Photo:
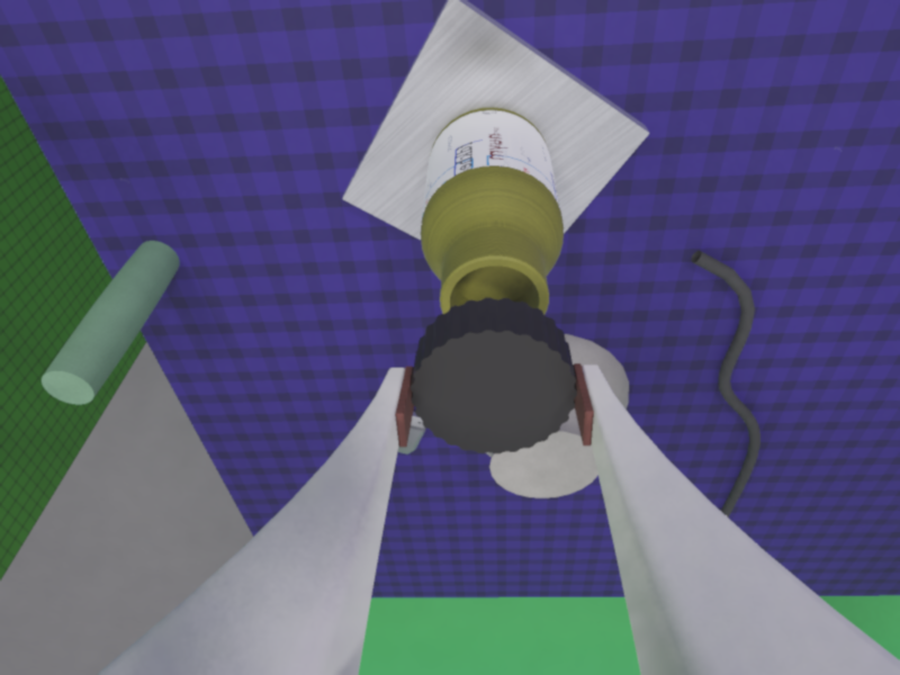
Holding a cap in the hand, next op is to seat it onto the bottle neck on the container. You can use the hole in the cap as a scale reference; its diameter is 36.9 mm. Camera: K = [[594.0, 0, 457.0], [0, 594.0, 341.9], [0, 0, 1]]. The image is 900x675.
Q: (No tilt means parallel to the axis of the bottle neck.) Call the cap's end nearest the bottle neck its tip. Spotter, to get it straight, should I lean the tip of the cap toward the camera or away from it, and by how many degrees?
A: Toward the camera, 5.1°

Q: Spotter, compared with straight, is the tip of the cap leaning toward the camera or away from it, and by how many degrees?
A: Away from the camera, 5.1°

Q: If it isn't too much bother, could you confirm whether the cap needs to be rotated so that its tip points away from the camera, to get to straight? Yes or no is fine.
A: No

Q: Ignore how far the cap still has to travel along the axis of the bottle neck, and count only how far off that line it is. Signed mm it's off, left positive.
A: 1 mm

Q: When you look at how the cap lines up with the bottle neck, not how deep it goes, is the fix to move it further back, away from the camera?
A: Yes
